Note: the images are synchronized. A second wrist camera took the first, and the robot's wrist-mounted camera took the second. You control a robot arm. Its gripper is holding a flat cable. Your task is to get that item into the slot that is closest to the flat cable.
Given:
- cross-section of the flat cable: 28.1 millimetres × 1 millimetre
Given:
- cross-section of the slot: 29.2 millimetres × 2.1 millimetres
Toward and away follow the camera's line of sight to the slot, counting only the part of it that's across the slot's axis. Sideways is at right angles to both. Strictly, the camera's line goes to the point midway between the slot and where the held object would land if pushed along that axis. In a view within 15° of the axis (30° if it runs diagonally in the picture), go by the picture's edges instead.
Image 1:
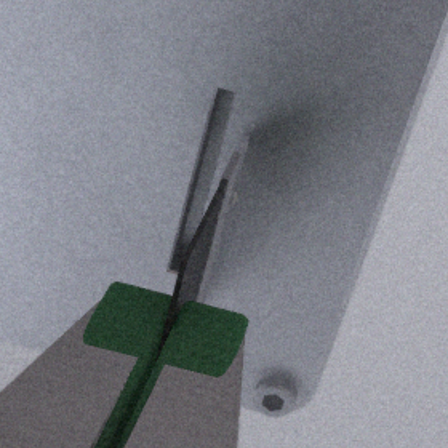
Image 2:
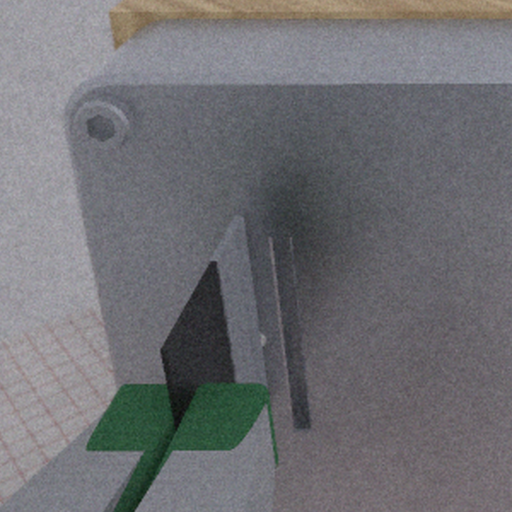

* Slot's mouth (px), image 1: (199, 186)
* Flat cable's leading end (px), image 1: (221, 224)
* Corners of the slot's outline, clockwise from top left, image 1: (217, 89), (233, 94), (183, 275), (168, 270)
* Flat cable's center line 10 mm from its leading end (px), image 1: (200, 272)
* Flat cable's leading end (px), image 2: (253, 315)
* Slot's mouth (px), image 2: (291, 339)
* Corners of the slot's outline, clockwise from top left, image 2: (271, 239), (289, 239), (310, 430), (293, 430)
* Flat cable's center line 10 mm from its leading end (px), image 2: (230, 366)
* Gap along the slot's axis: 0.7 mm
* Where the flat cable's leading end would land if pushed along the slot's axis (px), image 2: (254, 311)
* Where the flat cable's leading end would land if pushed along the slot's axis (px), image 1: (223, 221)

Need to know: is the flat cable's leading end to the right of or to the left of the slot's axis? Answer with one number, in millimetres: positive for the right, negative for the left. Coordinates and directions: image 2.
-5.5

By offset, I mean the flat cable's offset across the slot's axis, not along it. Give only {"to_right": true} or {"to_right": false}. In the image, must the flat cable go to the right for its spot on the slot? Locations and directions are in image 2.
{"to_right": true}

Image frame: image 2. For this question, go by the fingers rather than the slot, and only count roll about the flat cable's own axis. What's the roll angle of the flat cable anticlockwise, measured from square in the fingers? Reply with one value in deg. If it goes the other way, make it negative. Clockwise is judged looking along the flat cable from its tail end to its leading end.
0

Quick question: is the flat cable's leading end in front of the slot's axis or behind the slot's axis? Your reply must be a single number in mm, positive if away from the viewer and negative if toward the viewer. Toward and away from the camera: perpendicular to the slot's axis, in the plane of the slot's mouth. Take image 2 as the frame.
-2.3

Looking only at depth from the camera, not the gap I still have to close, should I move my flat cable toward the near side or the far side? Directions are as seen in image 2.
Toward the far side.

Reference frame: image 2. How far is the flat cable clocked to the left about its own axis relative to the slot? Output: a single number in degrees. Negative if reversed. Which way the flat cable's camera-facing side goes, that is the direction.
1

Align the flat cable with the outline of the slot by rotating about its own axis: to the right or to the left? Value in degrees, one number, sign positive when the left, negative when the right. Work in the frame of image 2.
-1
